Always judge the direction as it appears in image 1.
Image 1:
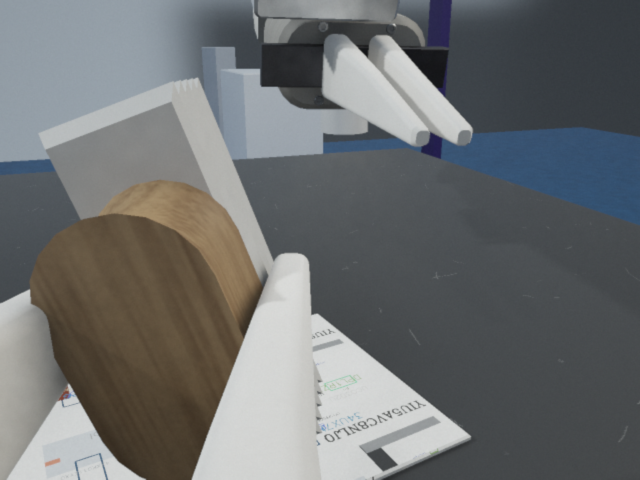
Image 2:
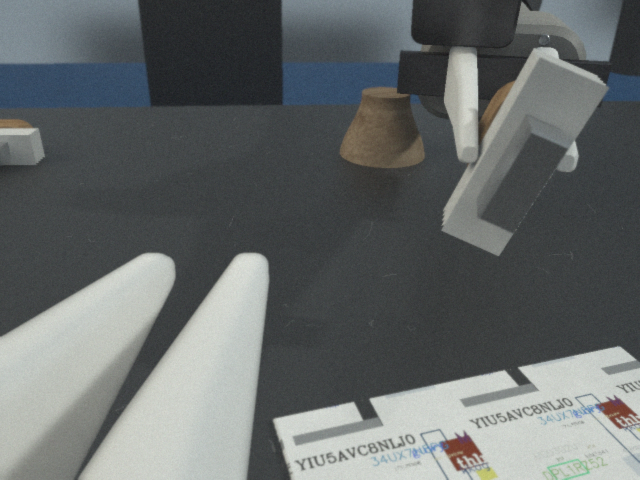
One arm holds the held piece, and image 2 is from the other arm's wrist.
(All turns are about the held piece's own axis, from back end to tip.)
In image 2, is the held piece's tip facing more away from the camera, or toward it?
toward
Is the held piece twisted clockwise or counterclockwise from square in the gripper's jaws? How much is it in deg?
counterclockwise, 20°
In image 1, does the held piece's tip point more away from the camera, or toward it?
away
